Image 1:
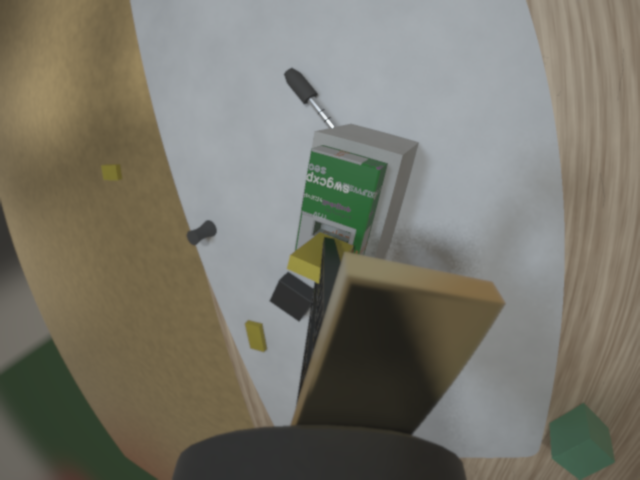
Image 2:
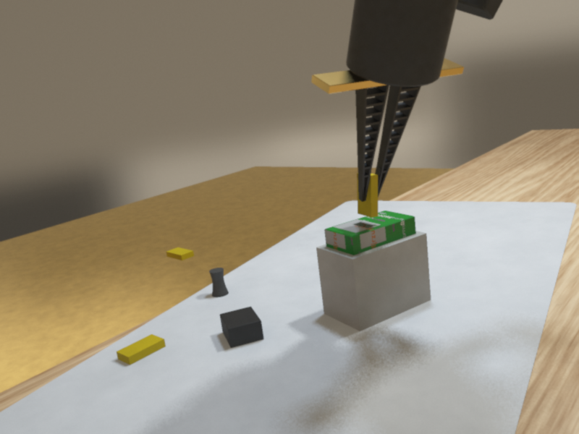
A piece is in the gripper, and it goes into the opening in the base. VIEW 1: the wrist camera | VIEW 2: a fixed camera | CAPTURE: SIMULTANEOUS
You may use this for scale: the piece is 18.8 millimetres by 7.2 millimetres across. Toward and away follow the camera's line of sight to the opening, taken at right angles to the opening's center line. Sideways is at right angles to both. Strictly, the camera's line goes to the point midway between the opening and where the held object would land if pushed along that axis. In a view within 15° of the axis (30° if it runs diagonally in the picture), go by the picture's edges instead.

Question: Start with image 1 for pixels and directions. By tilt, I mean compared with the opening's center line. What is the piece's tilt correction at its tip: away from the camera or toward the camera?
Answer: The tip needs 5° toward the camera.
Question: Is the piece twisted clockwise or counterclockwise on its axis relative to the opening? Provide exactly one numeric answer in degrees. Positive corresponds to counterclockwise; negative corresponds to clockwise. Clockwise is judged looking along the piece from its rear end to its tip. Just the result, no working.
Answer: -3
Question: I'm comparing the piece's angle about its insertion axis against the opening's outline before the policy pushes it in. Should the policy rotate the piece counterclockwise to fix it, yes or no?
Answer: Yes.
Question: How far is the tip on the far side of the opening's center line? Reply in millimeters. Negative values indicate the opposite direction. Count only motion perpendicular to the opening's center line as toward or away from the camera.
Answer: -3.2
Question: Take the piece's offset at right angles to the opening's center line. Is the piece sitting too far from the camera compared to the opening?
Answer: No
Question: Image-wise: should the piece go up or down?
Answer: Up
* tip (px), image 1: (334, 244)
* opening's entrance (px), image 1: (330, 234)
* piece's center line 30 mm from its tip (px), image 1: (312, 266)
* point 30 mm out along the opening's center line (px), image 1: (306, 257)
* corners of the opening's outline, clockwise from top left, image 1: (314, 221), (350, 233), (346, 248), (311, 236)
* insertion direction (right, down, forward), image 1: [0.40, -0.37, 0.84]
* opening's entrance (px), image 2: (363, 224)
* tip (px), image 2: (367, 214)
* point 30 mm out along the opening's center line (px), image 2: (360, 190)
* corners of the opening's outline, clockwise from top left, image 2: (351, 223), (360, 221), (376, 225), (367, 227)
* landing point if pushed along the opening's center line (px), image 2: (368, 225)
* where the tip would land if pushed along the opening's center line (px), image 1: (340, 238)
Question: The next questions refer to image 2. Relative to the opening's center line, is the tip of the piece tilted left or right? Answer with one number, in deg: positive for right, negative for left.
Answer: -4
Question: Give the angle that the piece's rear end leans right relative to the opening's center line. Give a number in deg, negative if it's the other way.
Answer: +4
